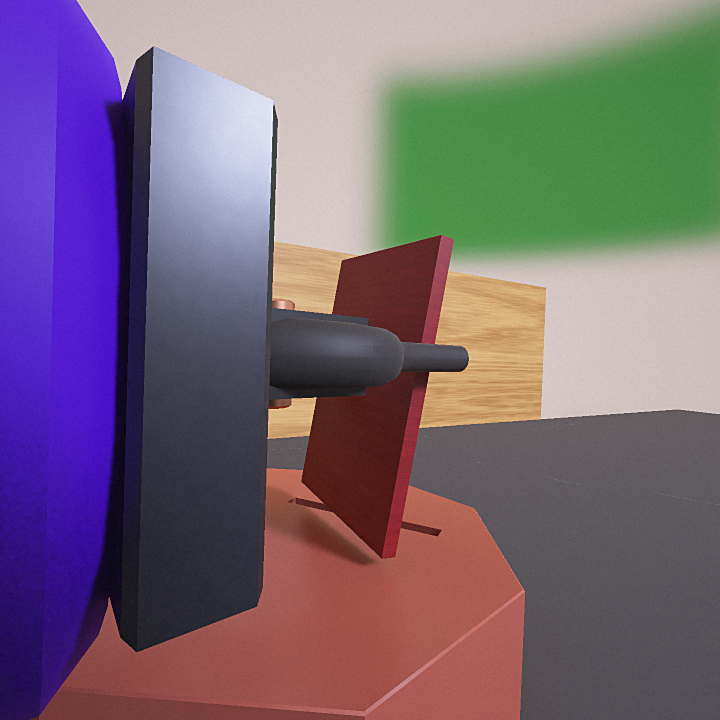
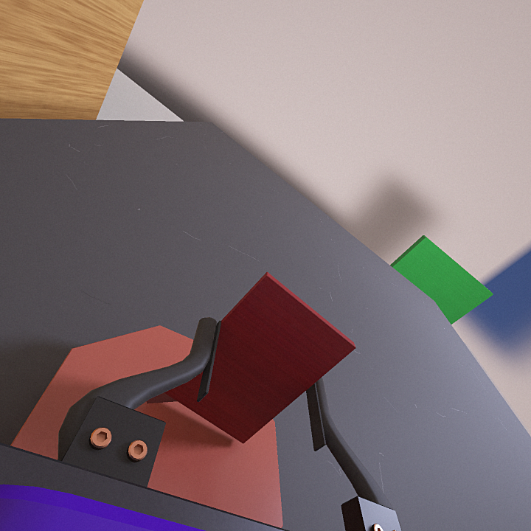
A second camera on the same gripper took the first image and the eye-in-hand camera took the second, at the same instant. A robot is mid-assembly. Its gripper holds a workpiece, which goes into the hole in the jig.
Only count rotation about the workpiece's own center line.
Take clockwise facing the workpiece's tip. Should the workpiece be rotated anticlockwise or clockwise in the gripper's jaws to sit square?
Clockwise
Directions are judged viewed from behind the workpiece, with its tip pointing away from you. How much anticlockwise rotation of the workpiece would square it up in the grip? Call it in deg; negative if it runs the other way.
8
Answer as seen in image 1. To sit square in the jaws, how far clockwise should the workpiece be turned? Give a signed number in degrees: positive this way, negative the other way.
-8
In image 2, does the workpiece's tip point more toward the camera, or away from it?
Away
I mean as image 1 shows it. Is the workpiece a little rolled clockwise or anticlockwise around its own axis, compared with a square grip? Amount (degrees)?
8° clockwise
